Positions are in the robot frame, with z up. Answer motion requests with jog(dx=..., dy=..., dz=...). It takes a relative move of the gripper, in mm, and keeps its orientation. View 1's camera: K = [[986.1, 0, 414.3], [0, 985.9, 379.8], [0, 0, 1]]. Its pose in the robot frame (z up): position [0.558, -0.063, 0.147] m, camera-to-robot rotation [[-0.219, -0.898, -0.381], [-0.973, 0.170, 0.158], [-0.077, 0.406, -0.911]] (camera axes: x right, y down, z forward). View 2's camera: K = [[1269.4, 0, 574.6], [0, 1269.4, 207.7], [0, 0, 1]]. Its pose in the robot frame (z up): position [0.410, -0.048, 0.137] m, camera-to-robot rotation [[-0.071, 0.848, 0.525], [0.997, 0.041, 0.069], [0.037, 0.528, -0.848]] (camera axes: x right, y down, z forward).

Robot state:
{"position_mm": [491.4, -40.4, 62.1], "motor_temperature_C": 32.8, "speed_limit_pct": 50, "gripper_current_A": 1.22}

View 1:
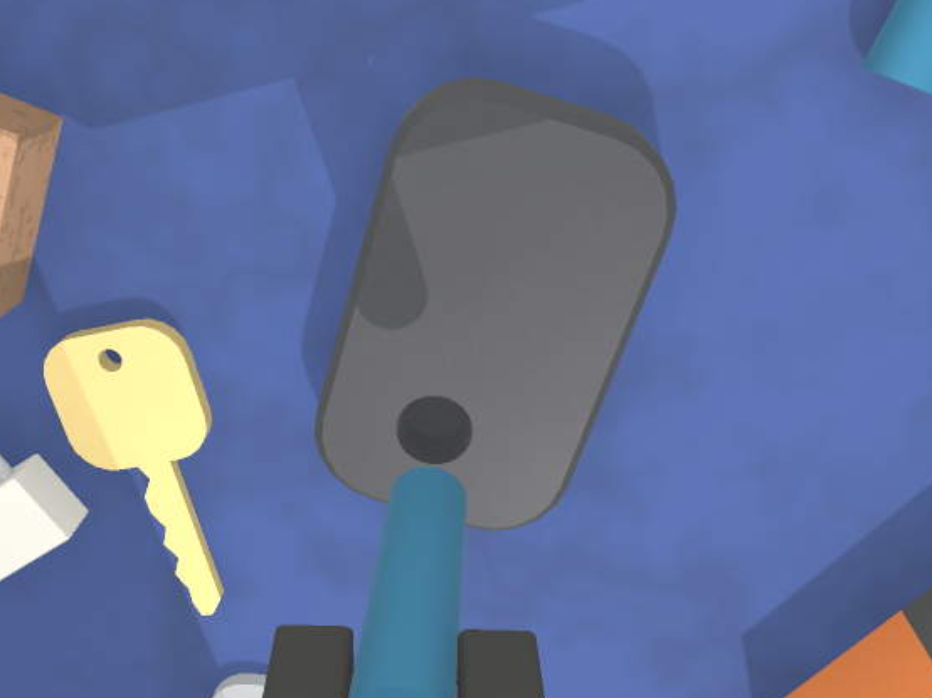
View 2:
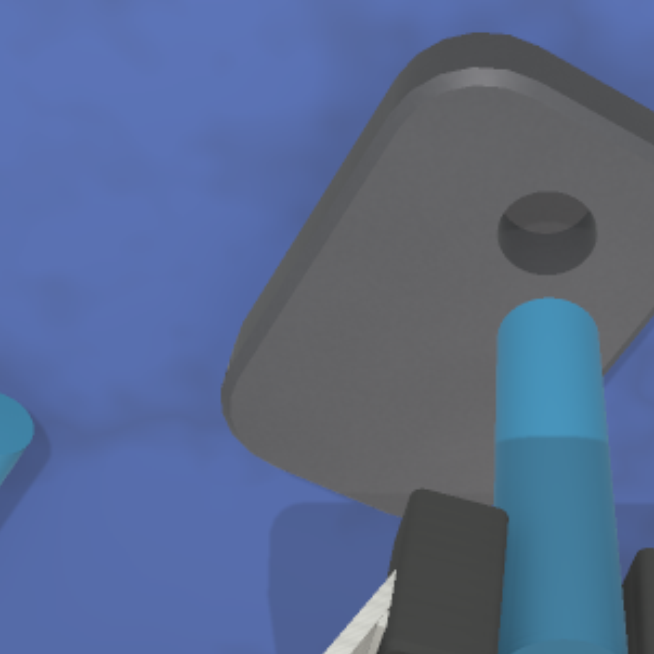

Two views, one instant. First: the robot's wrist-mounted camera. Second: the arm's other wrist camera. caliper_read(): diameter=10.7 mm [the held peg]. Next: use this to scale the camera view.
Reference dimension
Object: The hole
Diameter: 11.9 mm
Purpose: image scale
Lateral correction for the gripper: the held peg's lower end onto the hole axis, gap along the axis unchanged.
jog(dx=0.3, dy=0.3, dz=0.0)
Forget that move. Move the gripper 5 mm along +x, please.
jog(dx=5.0, dy=0.0, dz=0.0)
